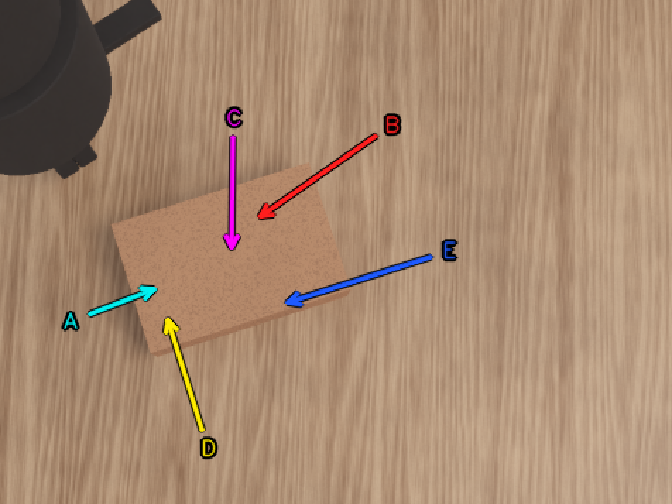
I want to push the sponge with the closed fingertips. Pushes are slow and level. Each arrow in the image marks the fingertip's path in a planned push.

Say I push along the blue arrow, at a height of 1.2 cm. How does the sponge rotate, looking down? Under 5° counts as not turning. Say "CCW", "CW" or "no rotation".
CW
